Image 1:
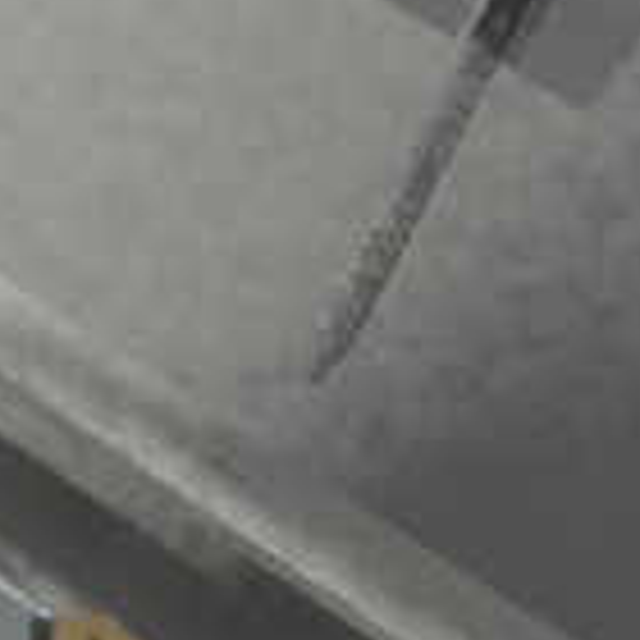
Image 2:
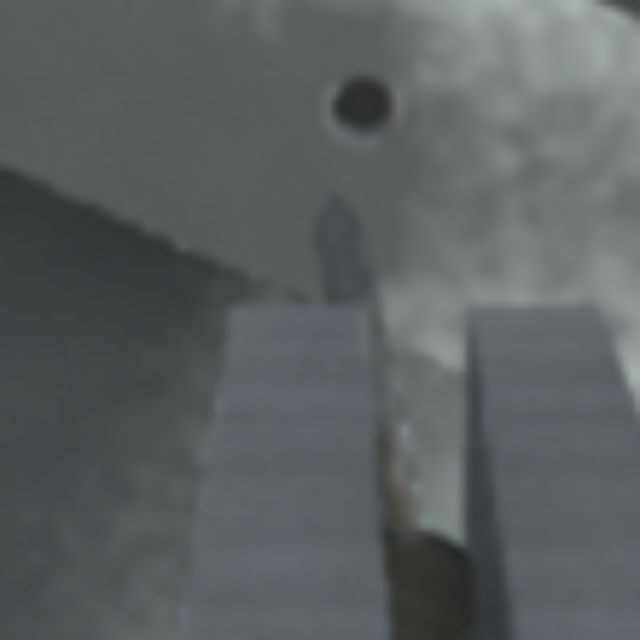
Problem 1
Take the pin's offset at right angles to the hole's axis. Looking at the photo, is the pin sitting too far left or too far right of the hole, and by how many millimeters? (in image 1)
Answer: Too far right, 2.4 mm
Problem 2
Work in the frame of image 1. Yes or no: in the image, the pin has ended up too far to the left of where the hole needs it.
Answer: No
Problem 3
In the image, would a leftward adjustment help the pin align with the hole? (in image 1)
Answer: Yes
